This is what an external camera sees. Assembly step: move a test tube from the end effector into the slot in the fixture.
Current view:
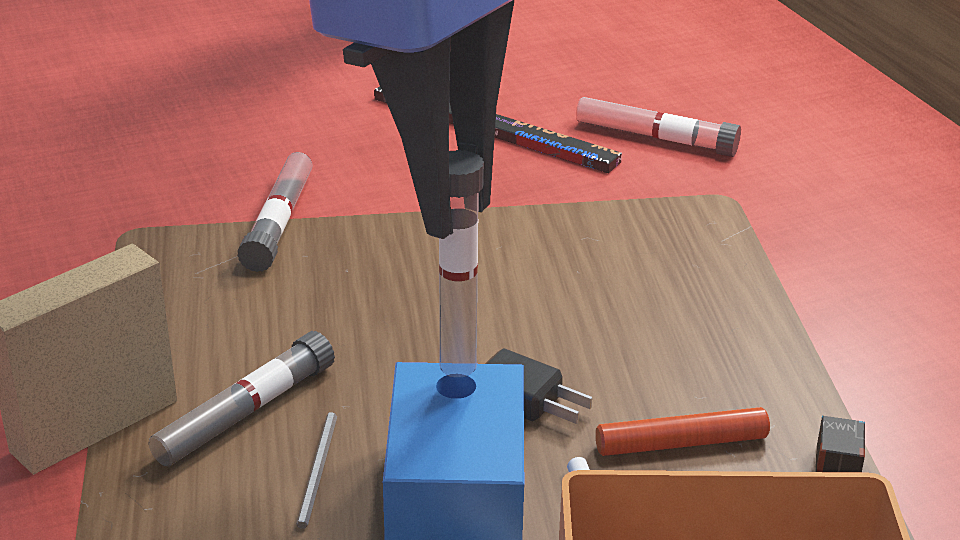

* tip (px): (458, 367)
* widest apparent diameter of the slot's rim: 40 px
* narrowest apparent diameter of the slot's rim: 25 px
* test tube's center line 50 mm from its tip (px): (458, 269)
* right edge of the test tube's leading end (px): (474, 367)
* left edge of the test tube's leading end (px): (441, 367)
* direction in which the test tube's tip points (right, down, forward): [-0.01, 0.83, 0.56]
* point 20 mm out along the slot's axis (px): (456, 348)
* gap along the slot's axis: 1.0 cm
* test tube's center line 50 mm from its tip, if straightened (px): (458, 269)
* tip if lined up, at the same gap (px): (456, 367)
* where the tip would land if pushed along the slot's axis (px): (458, 386)

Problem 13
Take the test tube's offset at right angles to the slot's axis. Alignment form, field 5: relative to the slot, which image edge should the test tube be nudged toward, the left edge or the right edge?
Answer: Left edge

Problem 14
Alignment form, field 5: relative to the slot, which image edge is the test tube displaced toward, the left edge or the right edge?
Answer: Right edge

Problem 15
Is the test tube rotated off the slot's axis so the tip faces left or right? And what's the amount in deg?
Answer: 0°

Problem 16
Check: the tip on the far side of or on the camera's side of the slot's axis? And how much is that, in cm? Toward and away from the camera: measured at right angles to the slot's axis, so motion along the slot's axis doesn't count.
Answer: 0.0 cm

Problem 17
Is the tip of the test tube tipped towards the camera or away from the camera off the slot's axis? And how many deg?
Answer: 0°
